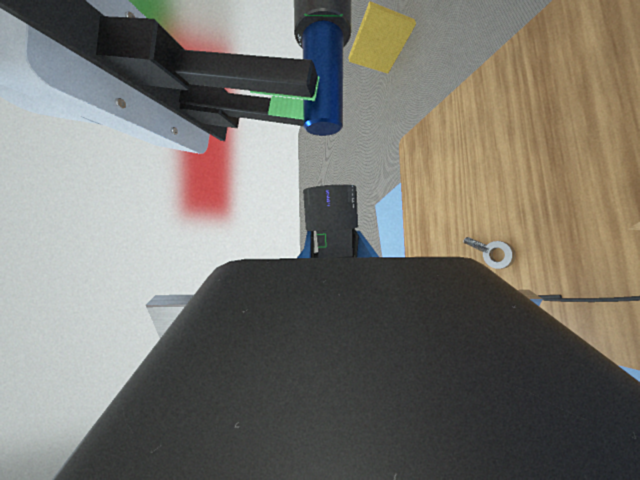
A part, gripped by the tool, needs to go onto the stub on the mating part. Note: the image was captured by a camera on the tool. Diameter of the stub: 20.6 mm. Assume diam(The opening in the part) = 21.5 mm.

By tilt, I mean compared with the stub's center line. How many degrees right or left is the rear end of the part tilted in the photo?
3° right.
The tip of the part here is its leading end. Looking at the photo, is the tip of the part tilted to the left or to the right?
To the left.
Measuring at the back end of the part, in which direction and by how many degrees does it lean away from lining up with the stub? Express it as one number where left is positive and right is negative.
-3°
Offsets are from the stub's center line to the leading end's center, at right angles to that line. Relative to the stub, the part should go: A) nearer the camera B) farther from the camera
A
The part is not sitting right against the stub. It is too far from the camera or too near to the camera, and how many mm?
Too far from the camera, by 4 mm.
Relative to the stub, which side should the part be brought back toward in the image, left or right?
Left
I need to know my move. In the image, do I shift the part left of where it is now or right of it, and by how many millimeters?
Left of it, 3 mm
